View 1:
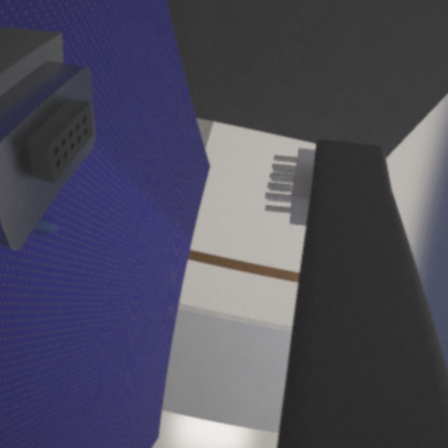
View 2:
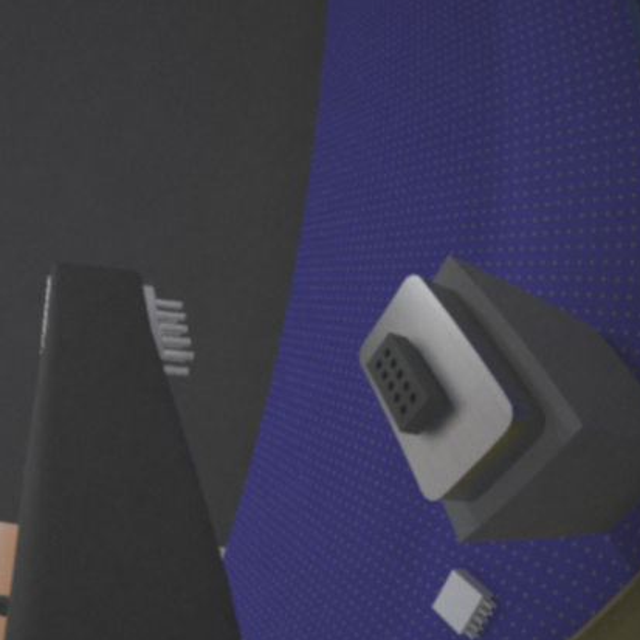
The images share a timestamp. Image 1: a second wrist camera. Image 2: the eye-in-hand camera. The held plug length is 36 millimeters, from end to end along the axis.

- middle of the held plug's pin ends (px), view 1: (269, 181)
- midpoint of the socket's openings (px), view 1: (72, 140)
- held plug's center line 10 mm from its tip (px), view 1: (300, 184)
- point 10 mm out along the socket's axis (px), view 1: (95, 145)
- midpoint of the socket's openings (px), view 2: (394, 380)
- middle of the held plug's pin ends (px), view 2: (184, 337)
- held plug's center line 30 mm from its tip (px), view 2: (67, 325)
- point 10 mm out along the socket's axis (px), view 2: (372, 375)
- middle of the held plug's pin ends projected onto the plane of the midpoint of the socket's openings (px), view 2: (393, 383)
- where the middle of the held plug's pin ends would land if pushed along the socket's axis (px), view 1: (71, 138)

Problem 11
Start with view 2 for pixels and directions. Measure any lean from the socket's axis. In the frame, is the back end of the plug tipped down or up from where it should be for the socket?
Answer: down

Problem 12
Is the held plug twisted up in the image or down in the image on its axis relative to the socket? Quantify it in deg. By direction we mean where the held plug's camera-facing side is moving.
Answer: 0.0°

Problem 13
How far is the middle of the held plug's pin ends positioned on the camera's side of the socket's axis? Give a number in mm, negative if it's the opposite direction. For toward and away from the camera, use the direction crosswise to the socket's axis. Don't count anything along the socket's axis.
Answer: -0.3

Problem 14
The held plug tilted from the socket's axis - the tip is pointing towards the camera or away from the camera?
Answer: towards

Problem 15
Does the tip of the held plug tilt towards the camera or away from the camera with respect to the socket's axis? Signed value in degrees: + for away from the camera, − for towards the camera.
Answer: -5.2
